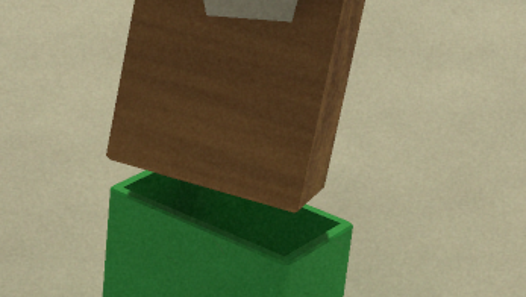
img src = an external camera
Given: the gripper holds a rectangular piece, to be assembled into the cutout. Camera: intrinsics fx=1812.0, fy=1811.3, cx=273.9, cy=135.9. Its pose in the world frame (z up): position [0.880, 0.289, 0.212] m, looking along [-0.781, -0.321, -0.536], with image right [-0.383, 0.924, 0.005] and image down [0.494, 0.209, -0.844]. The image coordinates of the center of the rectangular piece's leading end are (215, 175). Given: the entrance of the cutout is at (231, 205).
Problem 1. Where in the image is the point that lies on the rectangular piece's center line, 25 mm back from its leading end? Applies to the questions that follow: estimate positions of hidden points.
(244, 32)

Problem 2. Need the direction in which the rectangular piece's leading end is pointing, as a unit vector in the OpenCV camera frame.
[-0.20, 0.94, 0.27]

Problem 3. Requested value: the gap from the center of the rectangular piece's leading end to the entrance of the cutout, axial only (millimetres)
6.9 mm

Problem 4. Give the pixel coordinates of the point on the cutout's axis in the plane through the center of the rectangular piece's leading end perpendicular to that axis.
(235, 168)

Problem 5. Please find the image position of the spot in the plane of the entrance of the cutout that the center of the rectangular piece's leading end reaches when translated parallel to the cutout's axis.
(212, 212)

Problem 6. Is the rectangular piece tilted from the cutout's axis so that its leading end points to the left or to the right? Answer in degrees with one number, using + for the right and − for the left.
-5

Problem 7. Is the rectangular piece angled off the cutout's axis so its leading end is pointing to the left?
yes

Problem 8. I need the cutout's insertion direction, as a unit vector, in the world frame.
[0.16, -0.04, -0.99]

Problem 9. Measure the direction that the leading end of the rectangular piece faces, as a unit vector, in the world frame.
[0.33, -0.07, -0.94]

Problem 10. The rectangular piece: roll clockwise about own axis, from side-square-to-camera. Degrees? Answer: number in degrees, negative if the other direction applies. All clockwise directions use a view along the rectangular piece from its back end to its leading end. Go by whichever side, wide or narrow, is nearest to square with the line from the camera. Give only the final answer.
15

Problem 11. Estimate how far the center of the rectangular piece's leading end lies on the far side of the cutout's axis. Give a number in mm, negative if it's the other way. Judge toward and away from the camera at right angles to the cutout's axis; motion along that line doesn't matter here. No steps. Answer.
-3.4

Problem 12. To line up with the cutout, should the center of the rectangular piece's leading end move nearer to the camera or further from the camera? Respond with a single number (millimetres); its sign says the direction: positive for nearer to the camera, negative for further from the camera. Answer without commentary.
-3.4

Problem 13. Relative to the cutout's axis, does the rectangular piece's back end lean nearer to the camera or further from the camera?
further

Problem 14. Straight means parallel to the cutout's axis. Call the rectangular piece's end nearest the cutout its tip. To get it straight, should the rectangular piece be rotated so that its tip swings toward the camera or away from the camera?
Away from the camera

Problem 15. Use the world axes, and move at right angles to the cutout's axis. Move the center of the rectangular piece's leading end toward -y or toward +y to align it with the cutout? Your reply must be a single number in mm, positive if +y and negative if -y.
1.7

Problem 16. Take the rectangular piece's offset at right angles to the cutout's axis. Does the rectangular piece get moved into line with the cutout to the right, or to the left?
right

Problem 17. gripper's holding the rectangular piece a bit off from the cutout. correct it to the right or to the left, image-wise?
to the right

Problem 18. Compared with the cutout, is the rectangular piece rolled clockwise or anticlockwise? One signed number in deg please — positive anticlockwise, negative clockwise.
17

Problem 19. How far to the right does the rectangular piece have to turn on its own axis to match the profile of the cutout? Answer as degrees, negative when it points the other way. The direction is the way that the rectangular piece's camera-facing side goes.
-17

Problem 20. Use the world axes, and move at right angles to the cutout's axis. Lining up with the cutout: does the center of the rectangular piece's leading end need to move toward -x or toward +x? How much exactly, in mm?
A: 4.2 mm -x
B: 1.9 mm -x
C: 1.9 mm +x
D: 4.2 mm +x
A

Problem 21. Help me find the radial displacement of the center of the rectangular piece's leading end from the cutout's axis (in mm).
4.6 mm
